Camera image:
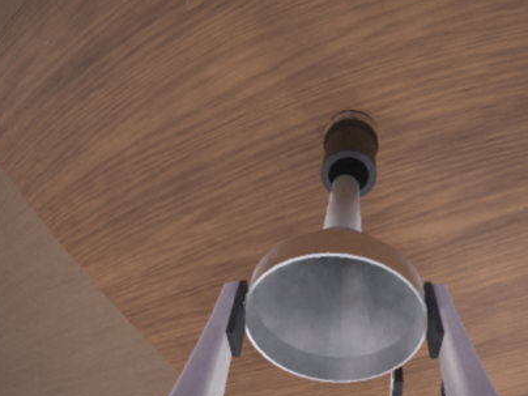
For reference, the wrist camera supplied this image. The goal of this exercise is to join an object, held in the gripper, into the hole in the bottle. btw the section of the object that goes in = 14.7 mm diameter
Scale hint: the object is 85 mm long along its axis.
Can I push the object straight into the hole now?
Yes. It's lined up and straight, so push it straight in.
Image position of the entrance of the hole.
(348, 175)
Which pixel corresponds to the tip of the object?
(345, 186)
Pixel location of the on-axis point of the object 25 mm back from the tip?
(343, 215)
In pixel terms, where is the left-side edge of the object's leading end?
(332, 185)
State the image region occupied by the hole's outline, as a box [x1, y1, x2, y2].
[328, 157, 369, 193]
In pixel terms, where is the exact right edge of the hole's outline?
(369, 177)
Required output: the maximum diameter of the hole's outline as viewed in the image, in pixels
41
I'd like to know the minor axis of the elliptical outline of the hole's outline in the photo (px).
36
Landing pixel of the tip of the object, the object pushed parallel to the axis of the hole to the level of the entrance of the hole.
(346, 176)
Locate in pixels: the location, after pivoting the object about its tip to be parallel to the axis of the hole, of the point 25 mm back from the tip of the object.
(343, 215)
